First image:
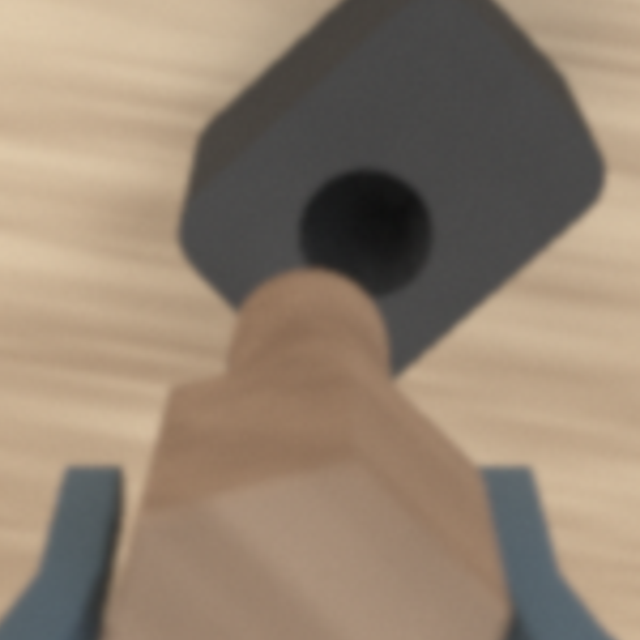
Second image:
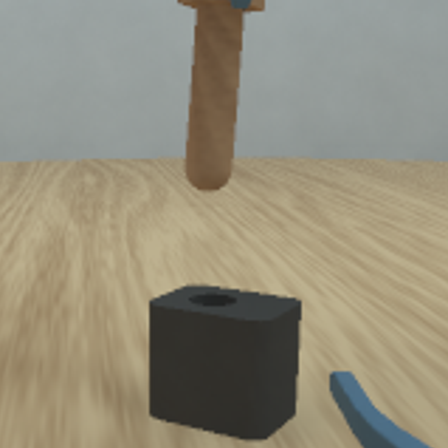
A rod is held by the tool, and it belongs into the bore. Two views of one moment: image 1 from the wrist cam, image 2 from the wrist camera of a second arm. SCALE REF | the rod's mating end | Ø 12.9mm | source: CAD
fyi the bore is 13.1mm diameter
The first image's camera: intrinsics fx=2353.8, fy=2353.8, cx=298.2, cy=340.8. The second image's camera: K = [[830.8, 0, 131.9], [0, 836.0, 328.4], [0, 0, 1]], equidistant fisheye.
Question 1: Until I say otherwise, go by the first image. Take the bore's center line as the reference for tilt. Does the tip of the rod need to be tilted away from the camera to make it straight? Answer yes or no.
no
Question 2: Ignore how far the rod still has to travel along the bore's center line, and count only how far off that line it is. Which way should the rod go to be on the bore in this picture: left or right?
right
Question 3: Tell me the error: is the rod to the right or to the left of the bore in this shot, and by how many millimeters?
To the left, 5.3 millimeters
